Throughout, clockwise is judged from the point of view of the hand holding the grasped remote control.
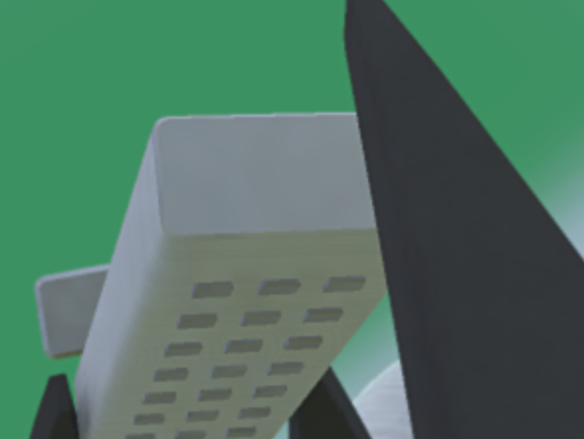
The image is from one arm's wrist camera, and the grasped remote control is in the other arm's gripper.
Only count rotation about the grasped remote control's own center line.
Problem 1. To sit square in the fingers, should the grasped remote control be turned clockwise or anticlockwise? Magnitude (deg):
5° clockwise
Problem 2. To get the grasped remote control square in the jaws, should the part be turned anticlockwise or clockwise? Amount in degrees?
5° clockwise
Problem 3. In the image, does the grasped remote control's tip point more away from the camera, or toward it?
Toward
